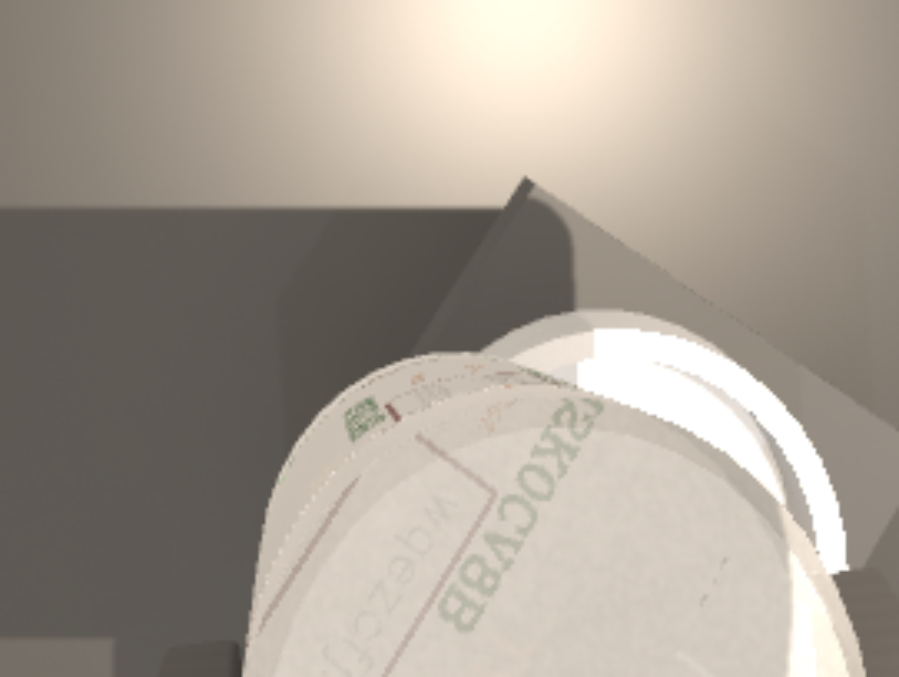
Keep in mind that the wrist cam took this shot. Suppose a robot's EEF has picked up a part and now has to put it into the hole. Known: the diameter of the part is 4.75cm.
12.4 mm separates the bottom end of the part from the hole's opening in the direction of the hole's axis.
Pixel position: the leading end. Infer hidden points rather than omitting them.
[452, 552]
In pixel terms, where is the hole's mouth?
[622, 564]
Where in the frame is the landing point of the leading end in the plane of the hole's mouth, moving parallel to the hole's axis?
[451, 522]
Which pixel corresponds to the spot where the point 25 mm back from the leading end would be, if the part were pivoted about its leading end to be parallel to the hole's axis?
[455, 628]
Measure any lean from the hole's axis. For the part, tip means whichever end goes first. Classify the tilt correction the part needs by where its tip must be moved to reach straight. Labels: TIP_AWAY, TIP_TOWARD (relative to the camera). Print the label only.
TIP_TOWARD
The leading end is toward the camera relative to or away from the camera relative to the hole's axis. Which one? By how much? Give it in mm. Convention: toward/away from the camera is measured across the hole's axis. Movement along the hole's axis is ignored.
10.5 mm toward
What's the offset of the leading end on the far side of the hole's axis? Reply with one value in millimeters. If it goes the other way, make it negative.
-10.5
